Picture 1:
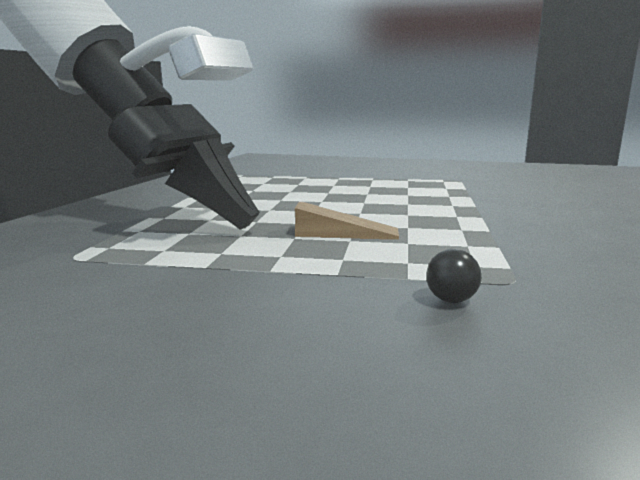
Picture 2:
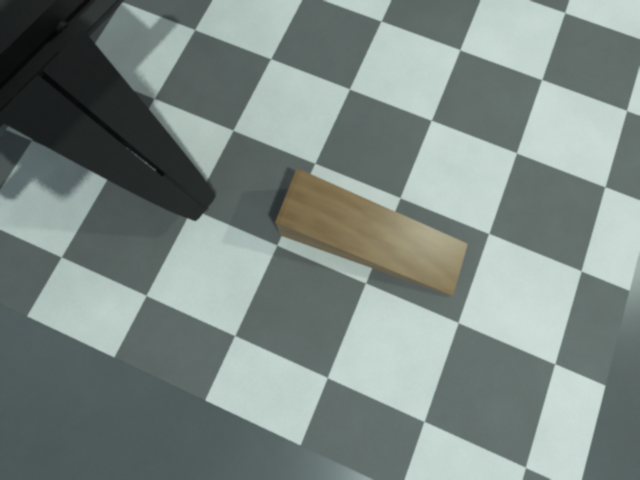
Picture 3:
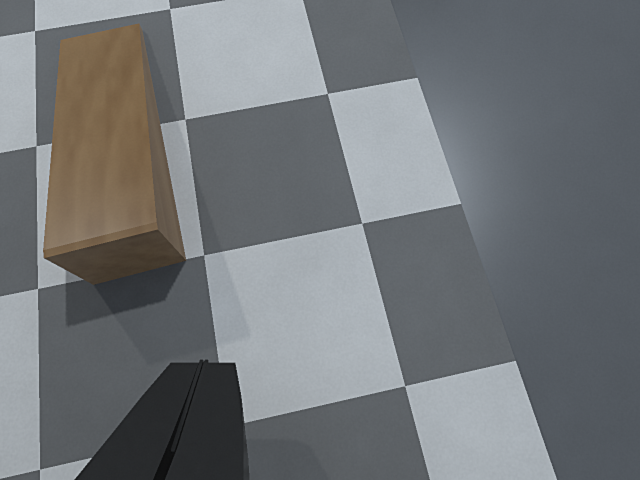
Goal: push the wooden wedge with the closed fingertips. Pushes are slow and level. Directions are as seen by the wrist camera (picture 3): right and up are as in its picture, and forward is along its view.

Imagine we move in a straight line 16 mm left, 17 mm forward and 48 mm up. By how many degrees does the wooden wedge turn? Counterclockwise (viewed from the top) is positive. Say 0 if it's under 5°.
9

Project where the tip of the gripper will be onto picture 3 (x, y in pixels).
[165, 190]

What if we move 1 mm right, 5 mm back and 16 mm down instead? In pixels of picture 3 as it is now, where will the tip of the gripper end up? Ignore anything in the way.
[206, 466]
